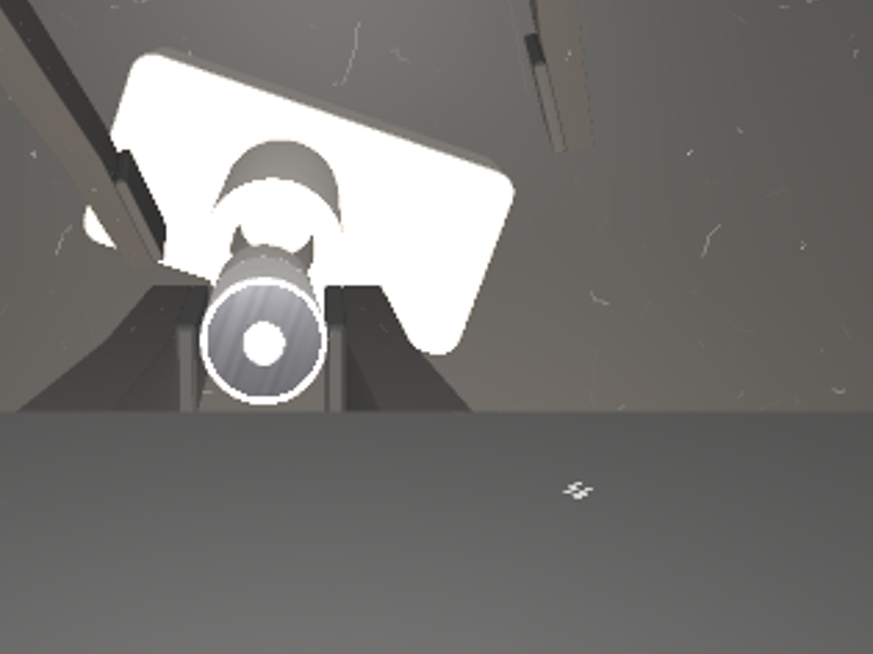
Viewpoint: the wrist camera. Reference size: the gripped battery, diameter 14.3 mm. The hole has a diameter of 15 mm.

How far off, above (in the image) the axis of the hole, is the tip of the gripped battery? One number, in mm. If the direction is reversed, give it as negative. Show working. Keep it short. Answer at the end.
Tip at (263, 291), hole at (272, 249)
Gap along the axis ≈ 35.9 mm
Pushed straight in, it lands at (272, 242)
Its miss has a component of 6.7 px toward the top of the picture
Scale that way ≈ 5.56 px/mm
Offset = 6.7 / 5.56 = 1.2 mm
Answer: 1.2
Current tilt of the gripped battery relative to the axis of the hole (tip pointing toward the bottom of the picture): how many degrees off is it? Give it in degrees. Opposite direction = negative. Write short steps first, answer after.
Tip at (263, 291)
50 mm back along its center line: (263, 341)
If it were straight, that would be at (245, 400)
The difference has a component of 57.8 px toward the top of the picture
At about 8.6 px/mm, that's 57.8 / 8.6 = 6.7 mm
Its back end leans asin(6.7 / 50) = 8° that way, so its tip points toward the bottom of the picture
Answer: 8
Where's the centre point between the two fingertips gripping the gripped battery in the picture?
(267, 325)
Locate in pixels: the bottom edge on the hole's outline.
(272, 290)
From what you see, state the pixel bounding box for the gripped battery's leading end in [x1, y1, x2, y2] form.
[215, 244, 311, 339]
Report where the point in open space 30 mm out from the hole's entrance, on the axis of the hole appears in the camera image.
(266, 290)
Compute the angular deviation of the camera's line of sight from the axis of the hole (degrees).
12
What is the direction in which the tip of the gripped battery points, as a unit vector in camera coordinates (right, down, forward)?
[-0.04, -0.06, 1.00]
